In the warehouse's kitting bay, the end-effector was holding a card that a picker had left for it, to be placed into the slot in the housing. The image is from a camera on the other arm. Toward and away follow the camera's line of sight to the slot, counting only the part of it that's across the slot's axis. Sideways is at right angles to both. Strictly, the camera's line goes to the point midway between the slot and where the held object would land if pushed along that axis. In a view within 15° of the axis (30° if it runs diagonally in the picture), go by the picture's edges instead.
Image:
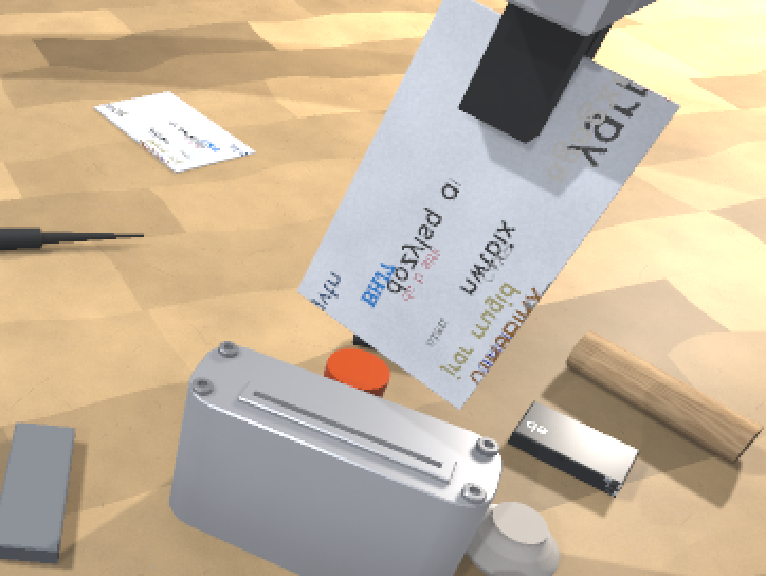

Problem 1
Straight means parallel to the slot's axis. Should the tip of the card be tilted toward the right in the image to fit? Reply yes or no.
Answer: yes
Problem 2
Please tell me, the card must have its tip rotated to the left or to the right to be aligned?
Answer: To the right.
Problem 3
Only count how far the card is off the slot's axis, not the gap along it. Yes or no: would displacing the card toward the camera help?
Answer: Yes
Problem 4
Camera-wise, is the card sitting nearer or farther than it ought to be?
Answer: farther
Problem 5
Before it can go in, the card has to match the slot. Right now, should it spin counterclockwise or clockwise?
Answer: counterclockwise
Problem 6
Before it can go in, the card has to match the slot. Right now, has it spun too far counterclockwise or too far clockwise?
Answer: clockwise
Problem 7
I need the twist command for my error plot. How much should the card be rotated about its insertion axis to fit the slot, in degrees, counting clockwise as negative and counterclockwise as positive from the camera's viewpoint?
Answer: 16.3°
